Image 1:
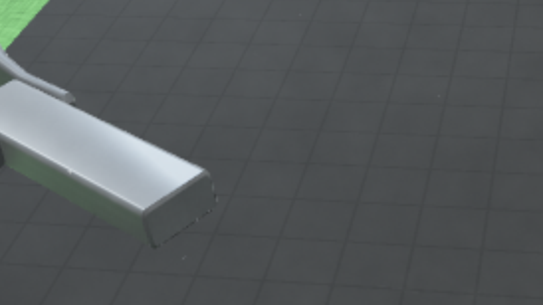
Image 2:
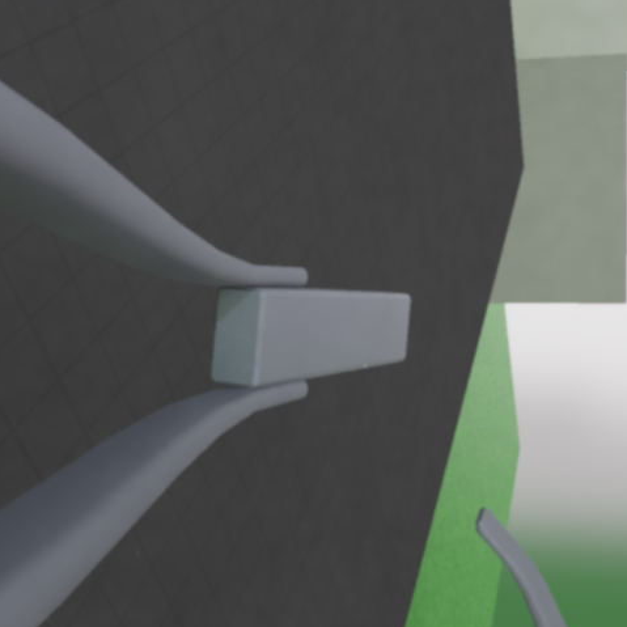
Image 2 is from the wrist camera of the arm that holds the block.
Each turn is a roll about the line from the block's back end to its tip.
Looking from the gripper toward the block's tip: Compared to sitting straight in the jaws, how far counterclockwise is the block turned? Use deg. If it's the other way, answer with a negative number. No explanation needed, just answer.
-5
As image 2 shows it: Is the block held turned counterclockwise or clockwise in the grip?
clockwise
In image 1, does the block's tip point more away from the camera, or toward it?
toward
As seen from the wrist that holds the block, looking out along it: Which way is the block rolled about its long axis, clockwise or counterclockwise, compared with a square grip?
clockwise
